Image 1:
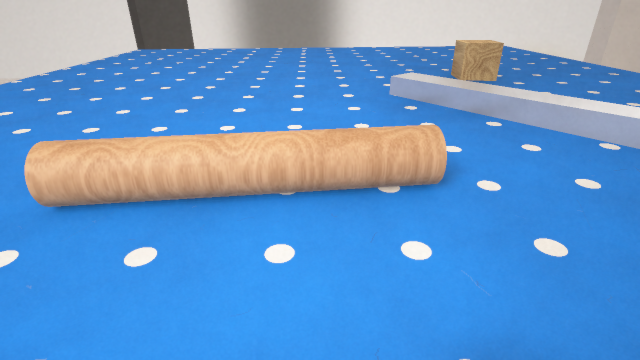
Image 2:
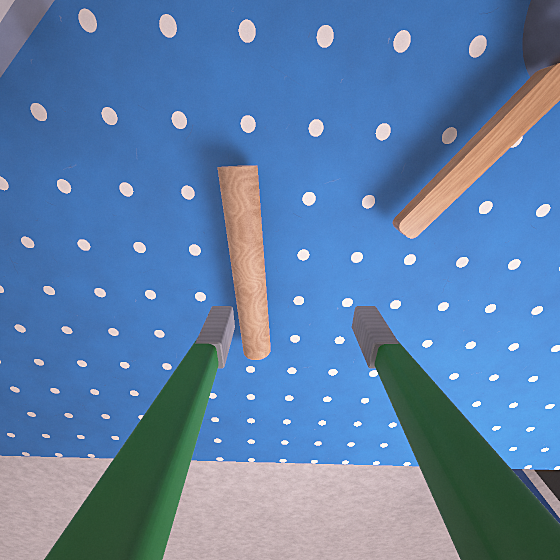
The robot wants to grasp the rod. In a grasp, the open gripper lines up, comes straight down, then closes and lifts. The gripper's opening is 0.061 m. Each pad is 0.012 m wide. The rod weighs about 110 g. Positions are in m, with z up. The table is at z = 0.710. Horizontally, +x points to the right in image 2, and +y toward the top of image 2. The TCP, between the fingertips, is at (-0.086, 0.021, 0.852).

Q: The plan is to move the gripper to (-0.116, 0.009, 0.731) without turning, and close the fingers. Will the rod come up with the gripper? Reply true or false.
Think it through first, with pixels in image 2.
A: Open fingertips: (225, 253) and (288, 253)
Their height above the table: 0.021 m
Way in: clear.
The fingers overlap it by 0.013 m from their tips.
Width at the pads: 0.032 m
Once gripped, the pads press on it about 15° from head-on.
Weight: about 110 g
Center of mass: (249, 275), 0.026 m horizontally from the middle of where it's gripped
The pads can hold that.
Answer: true
